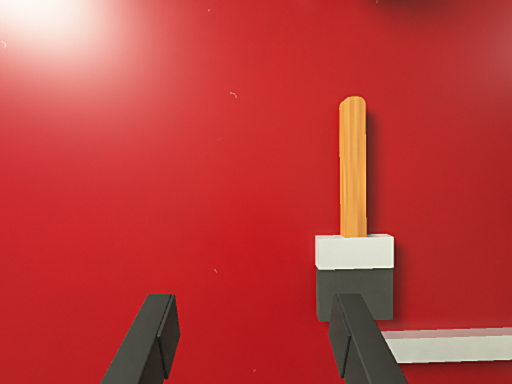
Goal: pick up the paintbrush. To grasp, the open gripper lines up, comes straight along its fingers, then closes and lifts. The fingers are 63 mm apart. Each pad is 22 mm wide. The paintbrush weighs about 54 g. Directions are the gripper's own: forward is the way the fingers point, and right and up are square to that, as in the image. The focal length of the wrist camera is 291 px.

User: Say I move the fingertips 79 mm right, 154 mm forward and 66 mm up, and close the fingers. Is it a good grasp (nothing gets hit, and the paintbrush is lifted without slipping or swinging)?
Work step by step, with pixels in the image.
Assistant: Open fingertips: (313, 106) and (390, 106)
Their height above the table: 12 mm
Way in: clear.
The fingers overlap it by 4 mm from their tips.
Width at the pads: 18 mm
Once gripped, the pads press on it head-on.
Weight: about 54 g
Center of mass: (353, 238)
The pads can hold that.
Answer: Yes

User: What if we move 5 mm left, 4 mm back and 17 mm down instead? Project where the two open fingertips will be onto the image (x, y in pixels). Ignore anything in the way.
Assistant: (168, 353) and (317, 353)

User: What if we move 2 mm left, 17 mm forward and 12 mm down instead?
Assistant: (185, 306) and (316, 306)

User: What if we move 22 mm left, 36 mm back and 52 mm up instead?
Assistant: (20, 266) and (294, 266)

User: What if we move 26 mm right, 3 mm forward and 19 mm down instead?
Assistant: (242, 341) and (382, 340)

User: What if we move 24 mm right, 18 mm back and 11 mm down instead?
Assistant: (233, 374) and (402, 374)

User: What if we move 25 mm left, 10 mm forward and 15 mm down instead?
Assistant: (133, 321) and (269, 320)

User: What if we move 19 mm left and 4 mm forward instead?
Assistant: (135, 307) and (283, 306)
